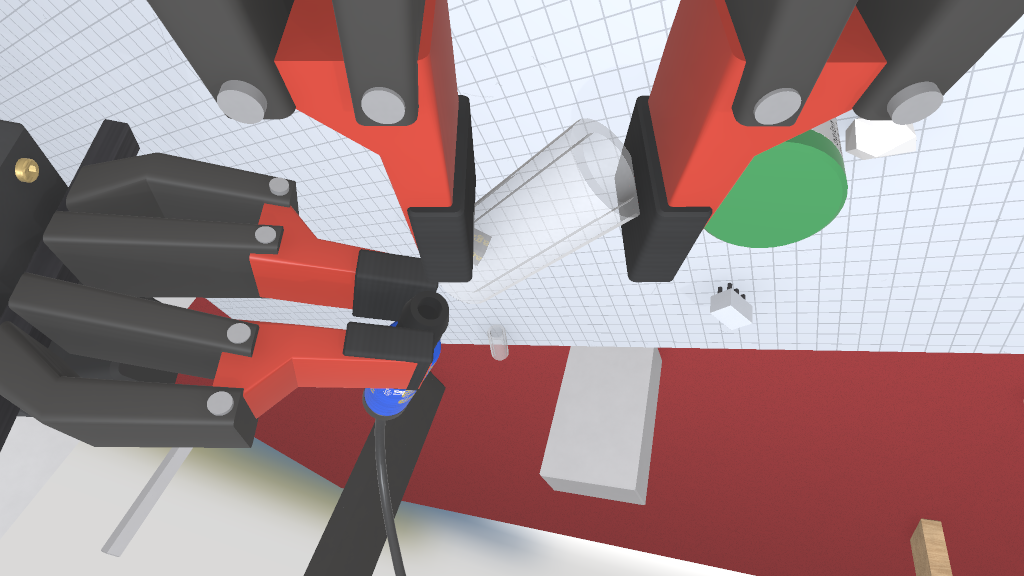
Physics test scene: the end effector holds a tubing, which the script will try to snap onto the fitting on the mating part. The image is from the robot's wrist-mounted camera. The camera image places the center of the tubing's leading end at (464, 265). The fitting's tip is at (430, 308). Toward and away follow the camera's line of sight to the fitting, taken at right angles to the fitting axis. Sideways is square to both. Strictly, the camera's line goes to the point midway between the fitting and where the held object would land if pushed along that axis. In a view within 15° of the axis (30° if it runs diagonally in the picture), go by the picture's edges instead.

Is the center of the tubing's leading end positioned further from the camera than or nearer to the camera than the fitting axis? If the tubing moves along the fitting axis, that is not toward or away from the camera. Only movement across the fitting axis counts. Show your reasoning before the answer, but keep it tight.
Leading end at (464, 265), fitting at (430, 308)
Gap along the axis ≈ 20.3 mm
Pushed straight on, it lands at (443, 303)
Its miss has a component of 10.2 px further from the camera
Scale that way ≈ 3.51 px/mm
Offset = 10.2 / 3.51 = 2.9 mm
Answer: Further
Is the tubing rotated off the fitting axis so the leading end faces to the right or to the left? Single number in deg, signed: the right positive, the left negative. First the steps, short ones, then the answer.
Leading end at (464, 265)
30 mm back along its center line: (560, 200)
If it were straight, that would be at (510, 181)
The difference has a component of 54.9 px to the right
At about 5.67 px/mm, that's 54.9 / 5.67 = 9.7 mm
Its rear end leans asin(9.7 / 30) = 19° that way, so its leading end points to the left
Answer: -19
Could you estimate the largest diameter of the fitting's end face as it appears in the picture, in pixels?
39
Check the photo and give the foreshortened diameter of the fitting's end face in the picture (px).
35
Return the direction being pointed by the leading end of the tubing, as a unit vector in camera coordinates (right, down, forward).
[-0.64, 0.36, 0.68]
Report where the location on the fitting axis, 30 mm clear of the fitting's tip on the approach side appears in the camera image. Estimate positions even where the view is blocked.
(460, 247)
